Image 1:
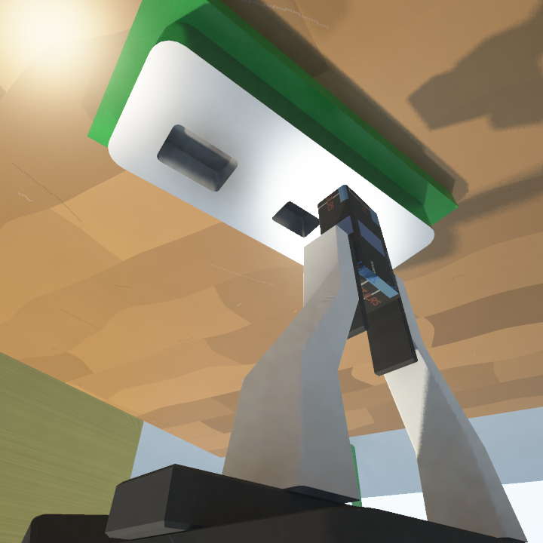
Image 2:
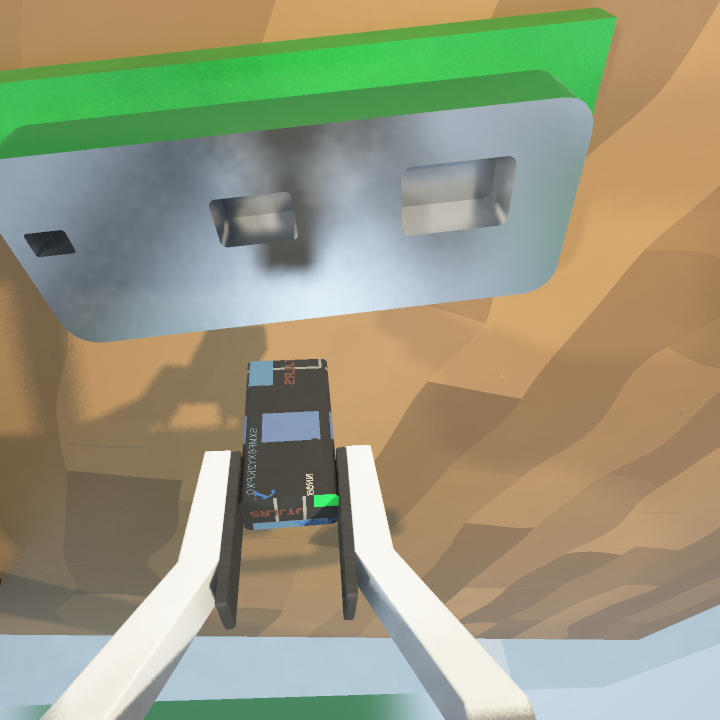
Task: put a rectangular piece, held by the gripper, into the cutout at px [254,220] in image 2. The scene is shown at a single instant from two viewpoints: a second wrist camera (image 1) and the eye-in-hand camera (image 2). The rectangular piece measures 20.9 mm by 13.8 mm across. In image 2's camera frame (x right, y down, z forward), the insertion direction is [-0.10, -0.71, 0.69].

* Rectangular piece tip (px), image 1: (347, 210)
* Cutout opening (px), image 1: (297, 220)
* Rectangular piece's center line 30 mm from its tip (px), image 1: (359, 268)
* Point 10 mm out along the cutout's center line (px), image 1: (297, 234)
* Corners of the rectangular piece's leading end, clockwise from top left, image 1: (315, 205), (345, 182), (378, 215), (349, 234)
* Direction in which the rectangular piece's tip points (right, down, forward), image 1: [0.01, -0.73, 0.68]
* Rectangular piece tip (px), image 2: (288, 377)
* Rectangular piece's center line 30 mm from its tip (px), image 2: (290, 473)
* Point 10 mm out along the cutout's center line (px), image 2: (253, 241)
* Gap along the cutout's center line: 27.3 mm
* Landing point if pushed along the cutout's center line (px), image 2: (288, 312)
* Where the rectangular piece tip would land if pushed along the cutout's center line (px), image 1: (339, 169)
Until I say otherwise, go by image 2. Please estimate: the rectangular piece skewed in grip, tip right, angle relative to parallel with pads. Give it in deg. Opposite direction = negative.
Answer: -1
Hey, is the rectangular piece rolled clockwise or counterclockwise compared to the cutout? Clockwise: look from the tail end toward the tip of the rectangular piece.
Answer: Clockwise
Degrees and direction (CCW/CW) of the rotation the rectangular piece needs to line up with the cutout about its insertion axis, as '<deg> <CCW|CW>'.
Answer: 7 CCW
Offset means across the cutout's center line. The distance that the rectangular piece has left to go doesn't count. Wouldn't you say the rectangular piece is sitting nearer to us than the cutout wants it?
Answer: No
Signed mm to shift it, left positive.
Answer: 10.5 mm
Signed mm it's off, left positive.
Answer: -10.5 mm
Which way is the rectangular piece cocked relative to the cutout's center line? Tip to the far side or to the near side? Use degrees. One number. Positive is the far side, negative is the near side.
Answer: -1
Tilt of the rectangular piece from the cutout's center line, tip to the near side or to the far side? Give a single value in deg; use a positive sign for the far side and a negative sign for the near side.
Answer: -1
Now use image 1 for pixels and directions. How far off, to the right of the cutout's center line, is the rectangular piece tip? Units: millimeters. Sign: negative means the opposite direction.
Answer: 21.6
